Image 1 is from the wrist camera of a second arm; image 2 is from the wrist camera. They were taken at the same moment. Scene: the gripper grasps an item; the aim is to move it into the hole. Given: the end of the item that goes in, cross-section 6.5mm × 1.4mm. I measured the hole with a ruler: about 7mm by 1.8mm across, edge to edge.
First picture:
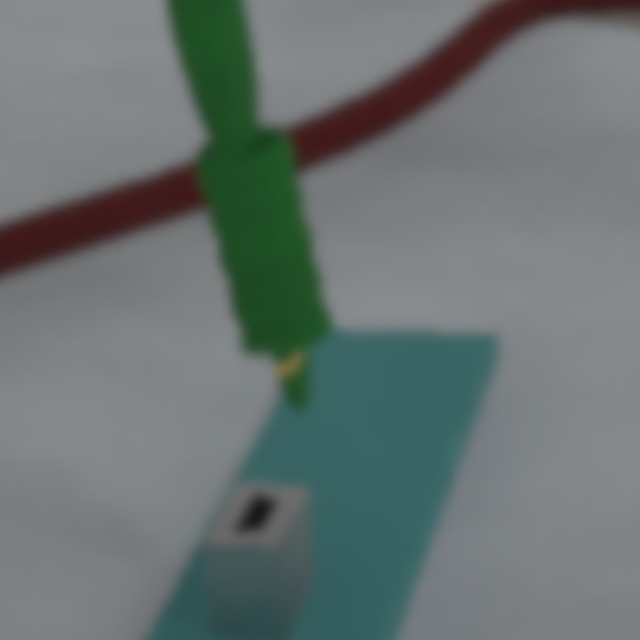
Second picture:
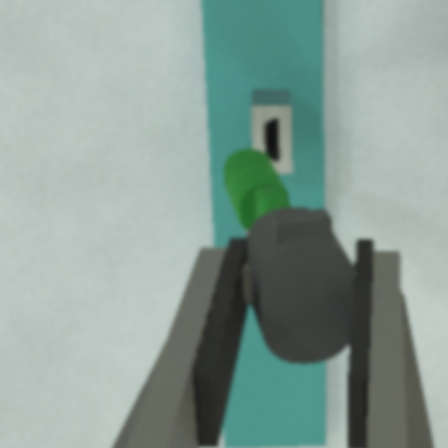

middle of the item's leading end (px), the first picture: (303, 402)
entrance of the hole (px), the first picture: (256, 513)
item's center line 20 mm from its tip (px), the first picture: (247, 173)
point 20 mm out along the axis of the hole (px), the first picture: (242, 285)
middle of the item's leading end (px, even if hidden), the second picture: (242, 163)
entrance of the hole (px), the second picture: (272, 140)
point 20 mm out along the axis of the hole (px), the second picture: (272, 186)
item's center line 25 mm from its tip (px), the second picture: (267, 216)
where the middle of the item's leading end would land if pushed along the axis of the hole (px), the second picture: (244, 140)
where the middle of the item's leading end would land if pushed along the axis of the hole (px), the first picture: (310, 516)
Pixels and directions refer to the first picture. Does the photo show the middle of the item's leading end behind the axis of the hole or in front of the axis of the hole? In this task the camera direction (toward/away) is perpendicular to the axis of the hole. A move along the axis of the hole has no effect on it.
in front
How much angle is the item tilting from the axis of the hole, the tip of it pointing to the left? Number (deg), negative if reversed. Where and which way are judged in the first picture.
-9.6
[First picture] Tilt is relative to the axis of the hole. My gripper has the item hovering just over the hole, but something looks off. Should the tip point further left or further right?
Further left.
